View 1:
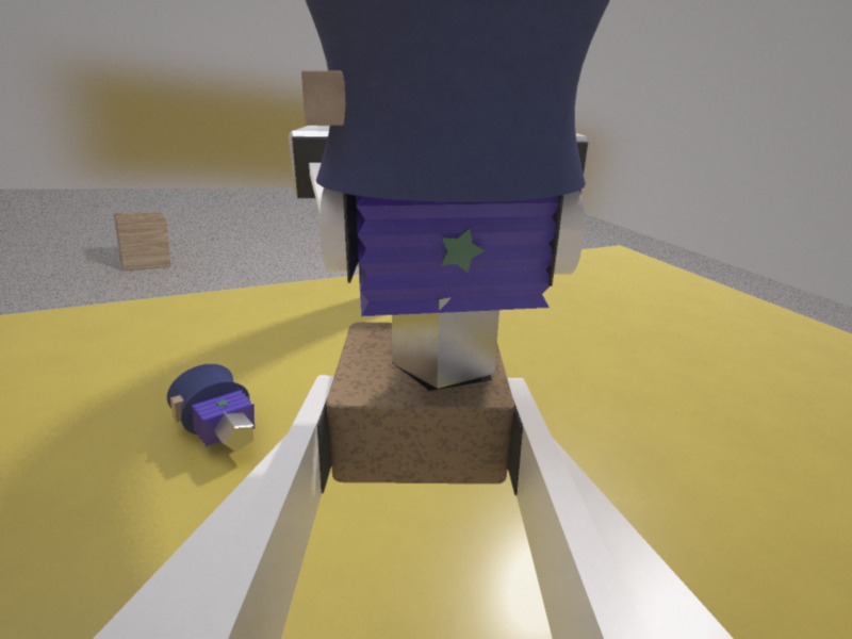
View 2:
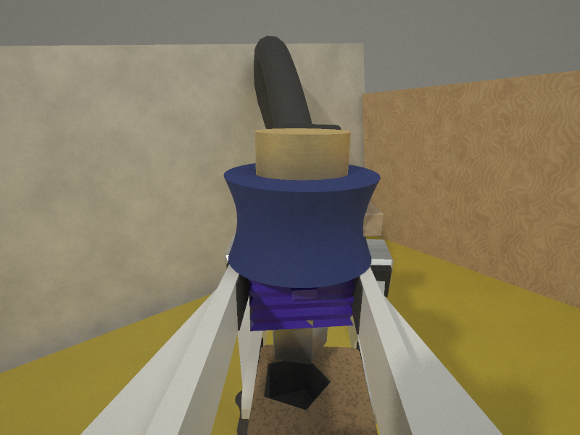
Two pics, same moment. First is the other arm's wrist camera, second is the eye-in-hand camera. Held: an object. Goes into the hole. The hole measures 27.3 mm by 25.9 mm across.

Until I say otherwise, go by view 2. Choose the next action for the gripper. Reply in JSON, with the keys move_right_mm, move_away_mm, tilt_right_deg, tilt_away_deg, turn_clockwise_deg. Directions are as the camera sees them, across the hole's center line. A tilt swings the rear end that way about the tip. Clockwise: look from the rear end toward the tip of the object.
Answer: {"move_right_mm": -0.7, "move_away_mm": -12.3, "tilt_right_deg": 0, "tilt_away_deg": 0, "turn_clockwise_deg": 8}
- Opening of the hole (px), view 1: [445, 363]
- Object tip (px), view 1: [445, 361]
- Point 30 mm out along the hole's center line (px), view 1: [448, 260]
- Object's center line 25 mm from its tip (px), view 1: [448, 266]
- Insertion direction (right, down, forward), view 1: [-0.02, 0.91, 0.42]
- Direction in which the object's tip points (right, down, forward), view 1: [-0.01, 0.91, 0.41]
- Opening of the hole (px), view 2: [295, 380]
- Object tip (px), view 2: [297, 345]
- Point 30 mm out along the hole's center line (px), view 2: [296, 319]
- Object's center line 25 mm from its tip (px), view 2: [298, 297]
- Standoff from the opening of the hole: 0.7 cm
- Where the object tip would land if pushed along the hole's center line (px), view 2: [297, 358]
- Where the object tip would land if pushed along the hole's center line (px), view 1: [444, 387]
